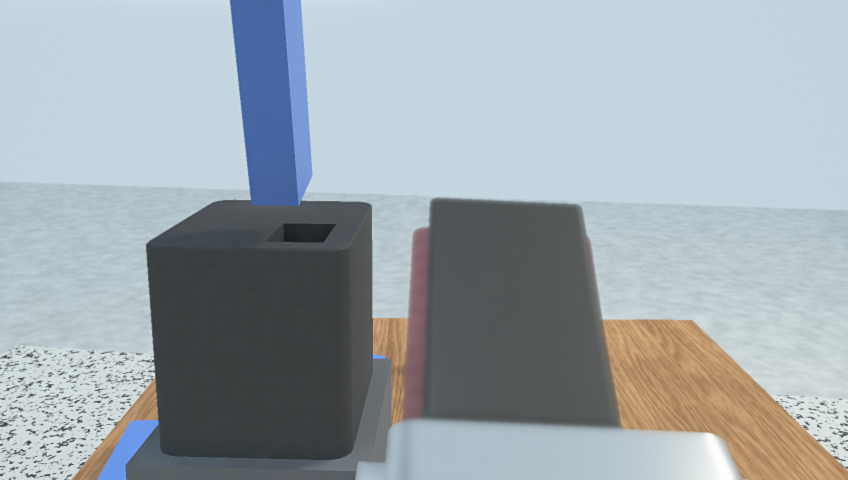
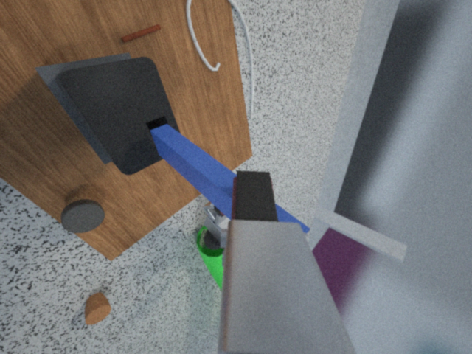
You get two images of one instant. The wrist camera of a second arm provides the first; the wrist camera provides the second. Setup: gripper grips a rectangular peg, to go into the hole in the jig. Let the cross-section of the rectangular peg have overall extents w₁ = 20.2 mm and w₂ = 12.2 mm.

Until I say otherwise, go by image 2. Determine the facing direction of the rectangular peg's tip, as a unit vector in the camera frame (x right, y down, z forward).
[-0.71, -0.53, 0.46]
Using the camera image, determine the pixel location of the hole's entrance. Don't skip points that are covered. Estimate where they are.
[162, 134]
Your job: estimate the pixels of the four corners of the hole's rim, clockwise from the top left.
[145, 122], [164, 115], [175, 143], [159, 151]
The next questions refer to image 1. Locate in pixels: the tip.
[283, 189]
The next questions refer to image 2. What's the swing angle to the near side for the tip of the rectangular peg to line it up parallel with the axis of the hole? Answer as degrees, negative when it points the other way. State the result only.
-10.9
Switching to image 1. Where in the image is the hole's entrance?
[302, 232]
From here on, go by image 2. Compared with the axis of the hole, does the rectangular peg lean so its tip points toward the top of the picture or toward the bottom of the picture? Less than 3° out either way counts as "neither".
Up
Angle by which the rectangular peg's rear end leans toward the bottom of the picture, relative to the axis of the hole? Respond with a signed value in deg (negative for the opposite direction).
9.3
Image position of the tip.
[162, 139]
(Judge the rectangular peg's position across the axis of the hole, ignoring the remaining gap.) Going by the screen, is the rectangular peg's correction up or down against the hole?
The correction is up on the screen.
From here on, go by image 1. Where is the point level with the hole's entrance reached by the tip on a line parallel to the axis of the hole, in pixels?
[284, 232]
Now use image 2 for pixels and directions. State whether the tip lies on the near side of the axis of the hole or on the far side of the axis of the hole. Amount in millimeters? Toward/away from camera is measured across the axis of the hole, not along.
Near side, 3.2 mm
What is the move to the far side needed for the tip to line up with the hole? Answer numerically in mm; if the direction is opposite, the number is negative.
3.2
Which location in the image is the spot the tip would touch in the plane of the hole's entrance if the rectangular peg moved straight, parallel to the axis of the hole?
[156, 136]
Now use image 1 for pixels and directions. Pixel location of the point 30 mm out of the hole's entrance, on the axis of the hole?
[299, 119]
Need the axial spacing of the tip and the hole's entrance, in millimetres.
11.6 mm
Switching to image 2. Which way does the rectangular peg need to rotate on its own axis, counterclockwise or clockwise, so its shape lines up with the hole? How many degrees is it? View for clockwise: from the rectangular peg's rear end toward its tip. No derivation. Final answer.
Counterclockwise, 0.8°
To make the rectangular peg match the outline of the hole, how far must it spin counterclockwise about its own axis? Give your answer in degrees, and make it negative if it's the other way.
0.8
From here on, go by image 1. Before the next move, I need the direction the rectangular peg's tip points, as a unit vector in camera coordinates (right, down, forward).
[0.00, 0.89, 0.46]
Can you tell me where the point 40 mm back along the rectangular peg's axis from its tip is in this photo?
[270, 38]
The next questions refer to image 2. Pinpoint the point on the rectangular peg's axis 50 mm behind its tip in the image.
[207, 177]
